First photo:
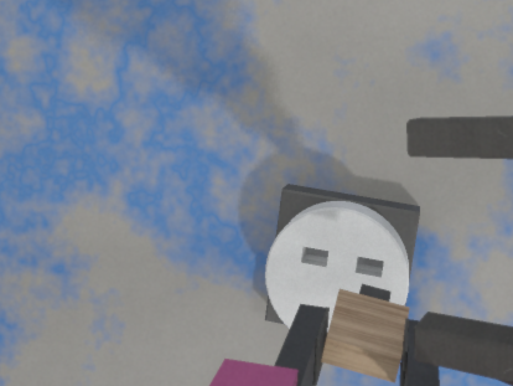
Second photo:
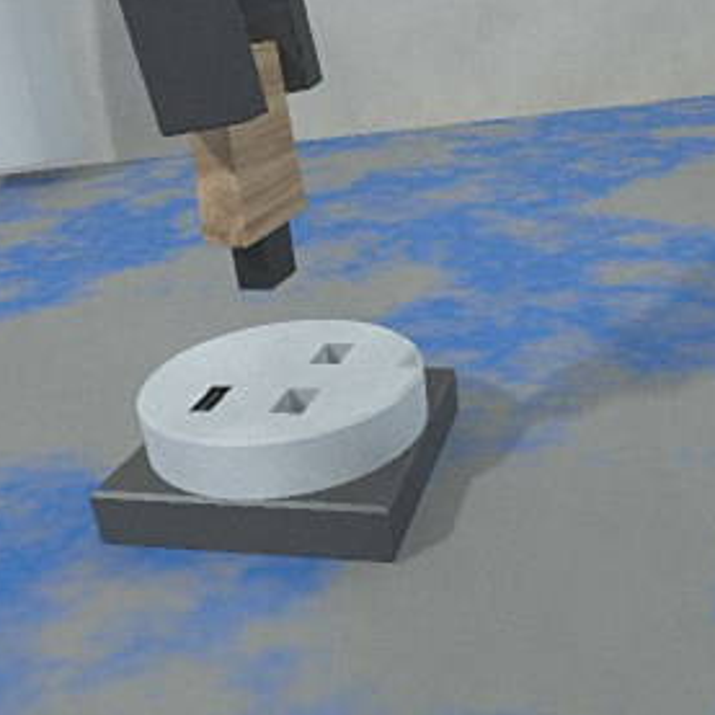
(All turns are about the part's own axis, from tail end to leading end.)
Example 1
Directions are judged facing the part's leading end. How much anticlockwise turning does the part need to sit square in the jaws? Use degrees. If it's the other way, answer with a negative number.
-7
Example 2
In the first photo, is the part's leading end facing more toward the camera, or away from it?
Away
